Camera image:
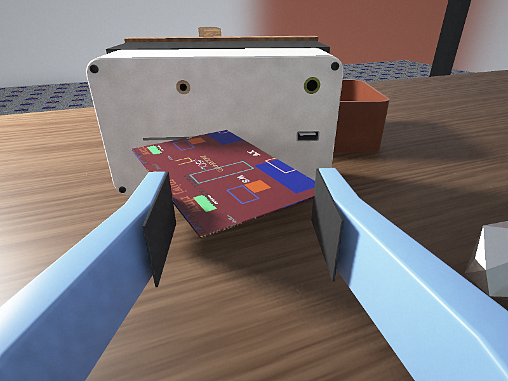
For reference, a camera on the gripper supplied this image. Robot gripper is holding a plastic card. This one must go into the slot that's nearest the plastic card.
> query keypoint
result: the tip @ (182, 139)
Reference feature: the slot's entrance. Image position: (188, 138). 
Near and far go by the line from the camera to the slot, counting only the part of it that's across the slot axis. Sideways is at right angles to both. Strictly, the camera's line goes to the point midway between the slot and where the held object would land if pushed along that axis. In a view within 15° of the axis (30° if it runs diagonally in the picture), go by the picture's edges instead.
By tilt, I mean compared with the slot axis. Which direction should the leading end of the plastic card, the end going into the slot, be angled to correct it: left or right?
right
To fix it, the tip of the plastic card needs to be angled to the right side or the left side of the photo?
It needs to be angled to the right side.
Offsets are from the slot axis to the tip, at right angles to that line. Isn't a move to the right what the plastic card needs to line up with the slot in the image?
Yes
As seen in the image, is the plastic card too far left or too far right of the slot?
Too far left
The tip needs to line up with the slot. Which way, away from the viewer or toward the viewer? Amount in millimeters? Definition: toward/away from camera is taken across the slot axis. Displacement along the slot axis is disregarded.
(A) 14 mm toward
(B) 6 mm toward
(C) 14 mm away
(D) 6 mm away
D
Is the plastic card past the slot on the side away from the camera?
No
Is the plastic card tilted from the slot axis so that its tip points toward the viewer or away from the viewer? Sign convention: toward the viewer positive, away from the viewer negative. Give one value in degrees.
-14.6
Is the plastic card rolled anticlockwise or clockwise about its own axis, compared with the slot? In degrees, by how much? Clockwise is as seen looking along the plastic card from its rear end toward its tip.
0.0°
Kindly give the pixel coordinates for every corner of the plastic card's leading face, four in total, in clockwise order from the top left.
(134, 148), (224, 130), (224, 131), (134, 149)
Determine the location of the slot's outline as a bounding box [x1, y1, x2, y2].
[143, 136, 233, 140]
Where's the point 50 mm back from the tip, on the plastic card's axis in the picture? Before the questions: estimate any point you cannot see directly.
(224, 173)
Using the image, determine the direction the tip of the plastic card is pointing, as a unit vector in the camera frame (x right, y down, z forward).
[-0.53, -0.41, 0.74]
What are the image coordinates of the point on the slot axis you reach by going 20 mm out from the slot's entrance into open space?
(183, 151)
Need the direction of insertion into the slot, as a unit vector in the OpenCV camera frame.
[-0.04, -0.49, 0.87]
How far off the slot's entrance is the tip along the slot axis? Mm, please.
20 mm
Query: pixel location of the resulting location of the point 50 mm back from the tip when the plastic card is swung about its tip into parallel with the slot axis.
(163, 182)
